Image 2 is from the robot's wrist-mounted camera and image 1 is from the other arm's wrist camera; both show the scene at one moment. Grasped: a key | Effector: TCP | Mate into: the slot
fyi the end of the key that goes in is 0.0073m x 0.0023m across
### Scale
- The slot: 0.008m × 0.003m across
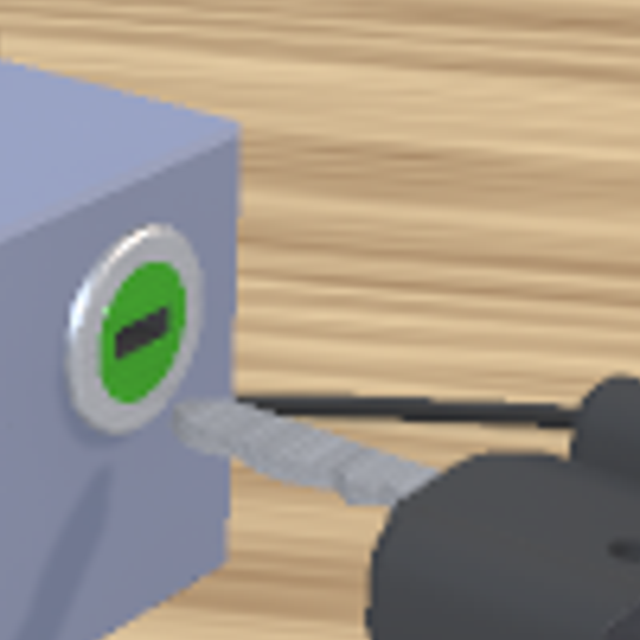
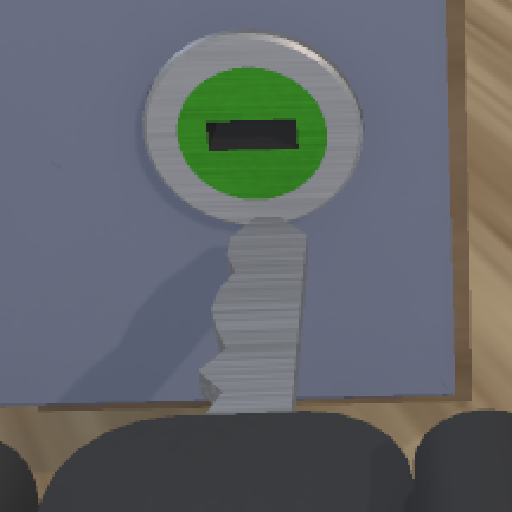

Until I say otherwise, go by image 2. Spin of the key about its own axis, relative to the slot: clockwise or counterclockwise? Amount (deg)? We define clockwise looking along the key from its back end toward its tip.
0°
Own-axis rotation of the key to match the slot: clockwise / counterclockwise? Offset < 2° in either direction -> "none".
none
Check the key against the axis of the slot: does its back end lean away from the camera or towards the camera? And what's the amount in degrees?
Away, 1°
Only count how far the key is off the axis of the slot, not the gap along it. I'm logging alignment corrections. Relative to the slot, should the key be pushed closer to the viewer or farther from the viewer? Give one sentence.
It should be pushed closer to the viewer.
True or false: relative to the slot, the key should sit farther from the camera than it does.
False
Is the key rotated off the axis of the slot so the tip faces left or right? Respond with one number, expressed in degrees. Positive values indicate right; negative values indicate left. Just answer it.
-2
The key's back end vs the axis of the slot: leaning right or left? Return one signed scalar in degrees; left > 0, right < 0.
-2
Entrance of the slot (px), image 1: (142, 332)
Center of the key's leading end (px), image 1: (178, 414)
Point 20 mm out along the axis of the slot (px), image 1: (326, 388)
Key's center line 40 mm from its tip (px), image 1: (564, 546)
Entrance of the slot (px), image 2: (252, 134)
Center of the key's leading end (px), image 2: (268, 228)
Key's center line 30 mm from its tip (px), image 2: (235, 468)
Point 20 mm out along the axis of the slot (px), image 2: (223, 260)
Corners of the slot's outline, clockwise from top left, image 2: (205, 121), (296, 118), (298, 148), (208, 150)
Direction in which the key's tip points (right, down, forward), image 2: [-0.02, -0.45, 0.89]
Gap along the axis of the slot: 3.3 mm
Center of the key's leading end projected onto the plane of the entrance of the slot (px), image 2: (271, 208)
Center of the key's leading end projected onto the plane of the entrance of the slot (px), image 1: (148, 404)
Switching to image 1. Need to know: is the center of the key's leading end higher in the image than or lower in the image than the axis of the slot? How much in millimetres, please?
Lower, 6.2 mm
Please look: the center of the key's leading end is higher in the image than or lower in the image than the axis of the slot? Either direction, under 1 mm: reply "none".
Lower
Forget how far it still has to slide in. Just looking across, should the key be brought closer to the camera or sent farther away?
closer
